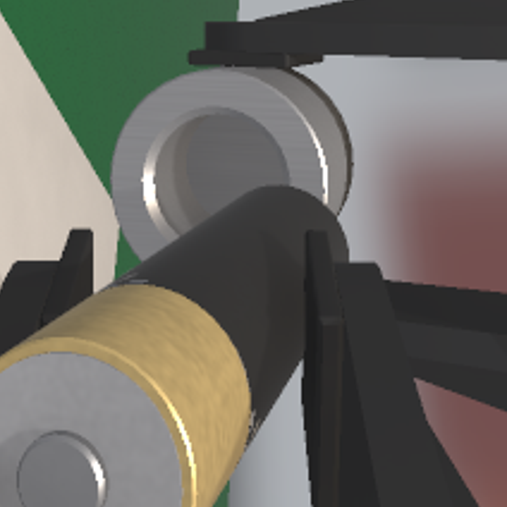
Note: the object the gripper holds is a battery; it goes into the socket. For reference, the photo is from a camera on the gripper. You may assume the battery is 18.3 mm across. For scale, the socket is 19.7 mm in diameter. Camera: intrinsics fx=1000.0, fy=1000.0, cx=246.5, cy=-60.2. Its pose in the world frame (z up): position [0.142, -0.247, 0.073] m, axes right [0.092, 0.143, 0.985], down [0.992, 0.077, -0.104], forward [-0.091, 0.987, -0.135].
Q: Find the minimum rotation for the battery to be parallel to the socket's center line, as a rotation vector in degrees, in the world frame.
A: [0, 0, 0]

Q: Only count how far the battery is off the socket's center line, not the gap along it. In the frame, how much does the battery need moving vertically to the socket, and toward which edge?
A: 7 mm, toward the top edge

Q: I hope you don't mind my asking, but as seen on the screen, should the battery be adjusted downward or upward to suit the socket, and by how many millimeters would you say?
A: Upward, 7 mm

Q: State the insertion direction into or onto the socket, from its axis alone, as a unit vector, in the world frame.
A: [0.00, 0.99, 0.11]

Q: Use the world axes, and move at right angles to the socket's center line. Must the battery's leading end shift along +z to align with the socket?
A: no

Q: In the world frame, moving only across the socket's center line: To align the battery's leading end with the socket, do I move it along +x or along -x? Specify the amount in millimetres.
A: -x, 8 mm

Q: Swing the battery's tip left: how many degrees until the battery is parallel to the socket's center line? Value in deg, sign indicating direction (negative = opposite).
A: 0

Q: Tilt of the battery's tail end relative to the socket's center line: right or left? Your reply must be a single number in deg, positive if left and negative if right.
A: 0
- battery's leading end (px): (280,255)
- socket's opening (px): (215,184)
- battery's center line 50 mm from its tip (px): (144,396)
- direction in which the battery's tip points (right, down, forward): [0.26, 0.07, 0.96]
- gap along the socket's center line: 10 mm
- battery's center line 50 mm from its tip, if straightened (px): (149,400)
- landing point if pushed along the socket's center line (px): (295,238)
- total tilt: 1°
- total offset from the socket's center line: 14 mm
